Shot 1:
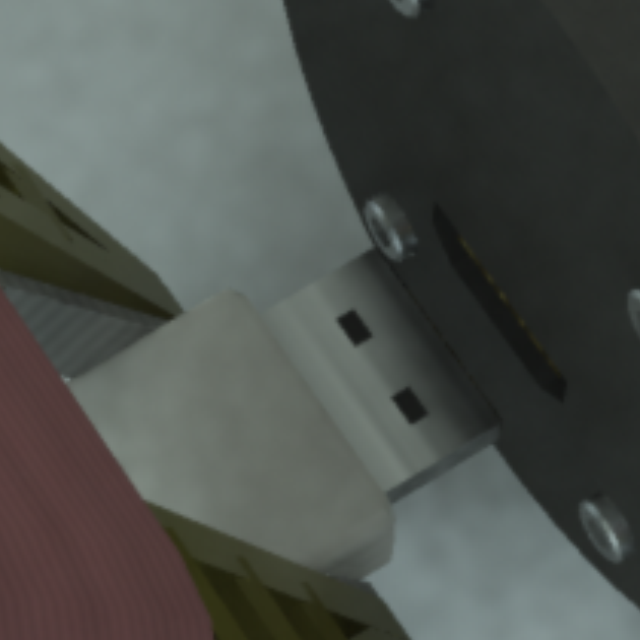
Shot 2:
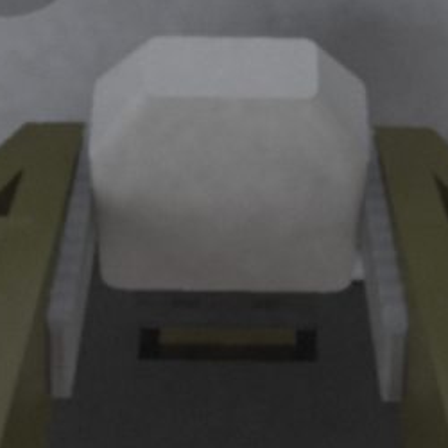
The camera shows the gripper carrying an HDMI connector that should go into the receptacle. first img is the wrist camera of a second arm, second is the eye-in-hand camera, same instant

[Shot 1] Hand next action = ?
It's lined up and straight, so guide it straight in.
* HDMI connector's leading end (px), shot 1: (439, 347)
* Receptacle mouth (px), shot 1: (497, 308)
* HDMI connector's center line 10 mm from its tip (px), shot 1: (302, 428)
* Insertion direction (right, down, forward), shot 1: [0.85, -0.52, 0.12]
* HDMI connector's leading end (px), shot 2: (226, 303)
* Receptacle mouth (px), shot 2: (228, 331)
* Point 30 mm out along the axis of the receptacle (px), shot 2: (232, 122)
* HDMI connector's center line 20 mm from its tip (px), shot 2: (228, 165)
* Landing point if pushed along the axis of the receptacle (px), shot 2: (225, 329)
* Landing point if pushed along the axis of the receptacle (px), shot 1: (499, 311)
